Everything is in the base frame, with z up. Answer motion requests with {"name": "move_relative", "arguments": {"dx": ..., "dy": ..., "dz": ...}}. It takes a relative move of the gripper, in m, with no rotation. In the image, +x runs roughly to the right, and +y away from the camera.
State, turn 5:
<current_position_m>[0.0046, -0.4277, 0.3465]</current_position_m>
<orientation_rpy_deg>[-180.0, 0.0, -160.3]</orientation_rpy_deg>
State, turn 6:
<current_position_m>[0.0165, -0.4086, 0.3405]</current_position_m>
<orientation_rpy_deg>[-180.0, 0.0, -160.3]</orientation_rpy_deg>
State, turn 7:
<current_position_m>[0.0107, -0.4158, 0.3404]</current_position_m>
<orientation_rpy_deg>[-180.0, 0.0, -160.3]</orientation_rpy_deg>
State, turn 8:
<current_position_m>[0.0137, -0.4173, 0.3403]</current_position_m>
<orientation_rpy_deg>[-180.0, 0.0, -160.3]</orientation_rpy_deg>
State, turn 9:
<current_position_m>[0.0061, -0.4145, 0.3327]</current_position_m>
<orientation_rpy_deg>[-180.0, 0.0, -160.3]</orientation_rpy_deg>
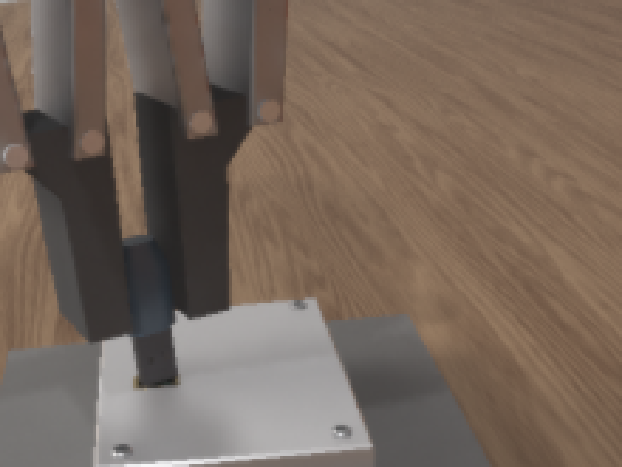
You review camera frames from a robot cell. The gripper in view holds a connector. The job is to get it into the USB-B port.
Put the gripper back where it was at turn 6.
{"name": "move_relative", "arguments": {"dx": 0.0104, "dy": 0.0059, "dz": 0.0078}}
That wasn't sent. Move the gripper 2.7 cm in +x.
{"name": "move_relative", "arguments": {"dx": 0.0270, "dy": 0.0000, "dz": 0.0000}}
